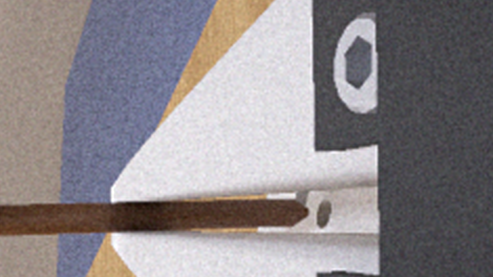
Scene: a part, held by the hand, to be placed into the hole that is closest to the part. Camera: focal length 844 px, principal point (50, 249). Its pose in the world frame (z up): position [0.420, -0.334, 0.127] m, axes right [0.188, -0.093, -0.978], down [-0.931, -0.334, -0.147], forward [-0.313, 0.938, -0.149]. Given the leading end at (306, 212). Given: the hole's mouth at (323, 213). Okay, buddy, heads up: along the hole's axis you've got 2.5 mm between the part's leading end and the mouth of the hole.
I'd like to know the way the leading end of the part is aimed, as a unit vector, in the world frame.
[0.15, 0.13, -0.98]
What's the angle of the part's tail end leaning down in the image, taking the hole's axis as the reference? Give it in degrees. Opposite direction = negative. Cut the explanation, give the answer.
+10
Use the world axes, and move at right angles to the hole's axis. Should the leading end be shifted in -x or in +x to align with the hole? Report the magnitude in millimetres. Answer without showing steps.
+x, 0.5 mm
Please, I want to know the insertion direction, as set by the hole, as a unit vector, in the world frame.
[0.00, 0.00, -1.00]
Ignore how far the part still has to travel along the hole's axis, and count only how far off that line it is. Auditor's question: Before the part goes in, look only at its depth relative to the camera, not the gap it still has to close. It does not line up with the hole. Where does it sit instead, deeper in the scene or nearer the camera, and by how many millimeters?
Deeper in the scene, 1.2 mm
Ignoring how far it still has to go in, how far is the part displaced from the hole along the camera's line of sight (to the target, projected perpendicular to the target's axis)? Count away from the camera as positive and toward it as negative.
+1.2 mm
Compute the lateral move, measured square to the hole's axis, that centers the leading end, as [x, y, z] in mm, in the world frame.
[0.5, -1.1, 0.0]
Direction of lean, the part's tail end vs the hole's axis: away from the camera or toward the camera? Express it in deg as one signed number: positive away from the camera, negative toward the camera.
-5
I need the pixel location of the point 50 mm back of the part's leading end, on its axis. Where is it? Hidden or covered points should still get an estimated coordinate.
(18, 220)
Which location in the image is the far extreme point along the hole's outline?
(316, 212)
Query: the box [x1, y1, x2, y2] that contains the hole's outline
[316, 198, 331, 228]
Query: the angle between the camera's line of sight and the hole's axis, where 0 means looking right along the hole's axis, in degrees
64°
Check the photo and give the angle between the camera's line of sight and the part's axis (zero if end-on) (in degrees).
60°
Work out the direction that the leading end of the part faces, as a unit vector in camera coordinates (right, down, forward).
[0.97, -0.03, 0.22]
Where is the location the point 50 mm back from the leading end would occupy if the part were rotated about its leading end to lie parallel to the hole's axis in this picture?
(17, 164)
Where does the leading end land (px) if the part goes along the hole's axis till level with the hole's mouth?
(320, 214)
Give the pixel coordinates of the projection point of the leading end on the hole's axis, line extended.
(310, 211)
